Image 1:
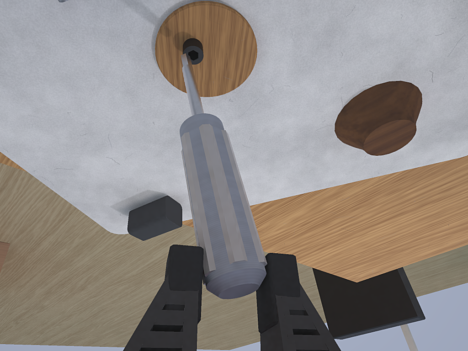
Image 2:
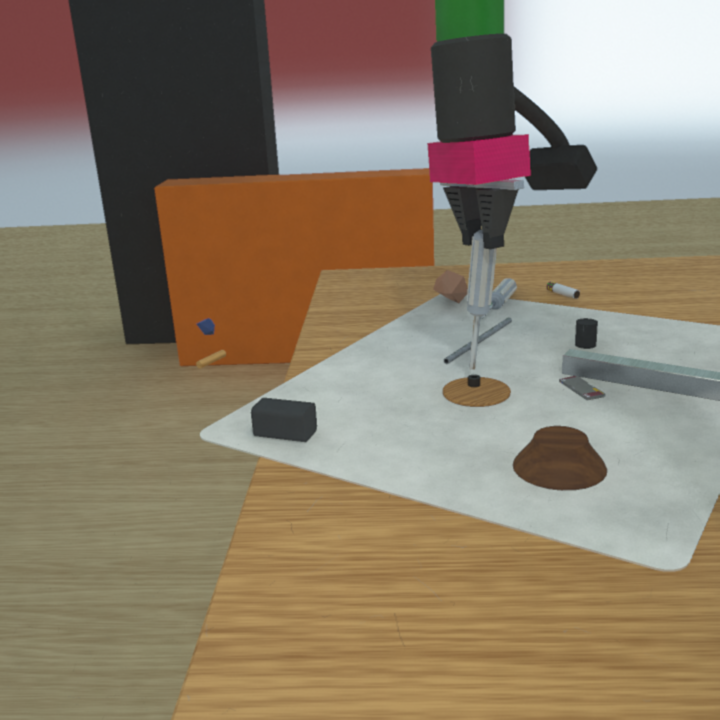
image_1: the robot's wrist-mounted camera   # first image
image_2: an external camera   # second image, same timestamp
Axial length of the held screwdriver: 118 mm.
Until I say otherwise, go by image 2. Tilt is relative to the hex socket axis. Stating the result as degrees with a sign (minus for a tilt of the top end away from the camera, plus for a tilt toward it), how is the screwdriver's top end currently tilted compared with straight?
+4°
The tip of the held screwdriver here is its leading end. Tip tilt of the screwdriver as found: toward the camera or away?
As found, the tip is tilted 4° away from the camera.
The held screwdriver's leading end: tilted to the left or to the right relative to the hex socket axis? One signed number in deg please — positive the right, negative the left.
-5
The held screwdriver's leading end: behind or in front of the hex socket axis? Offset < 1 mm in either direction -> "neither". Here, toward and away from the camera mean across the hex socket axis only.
Behind
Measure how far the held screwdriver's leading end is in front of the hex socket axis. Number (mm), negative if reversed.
-4
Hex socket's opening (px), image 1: [193, 55]
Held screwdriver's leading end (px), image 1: [184, 57]
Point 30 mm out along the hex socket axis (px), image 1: [195, 92]
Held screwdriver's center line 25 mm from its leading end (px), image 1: [192, 88]
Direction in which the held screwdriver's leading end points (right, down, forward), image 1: [-0.22, -0.78, 0.58]
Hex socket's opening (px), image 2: [474, 376]
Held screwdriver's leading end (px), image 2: [472, 368]
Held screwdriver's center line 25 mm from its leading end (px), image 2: [474, 341]
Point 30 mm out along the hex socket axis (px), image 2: [474, 342]
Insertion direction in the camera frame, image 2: [0.05, 0.93, 0.37]
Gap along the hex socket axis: 6 mm
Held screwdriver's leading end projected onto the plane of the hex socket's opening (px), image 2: [472, 374]
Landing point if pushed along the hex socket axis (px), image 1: [184, 51]
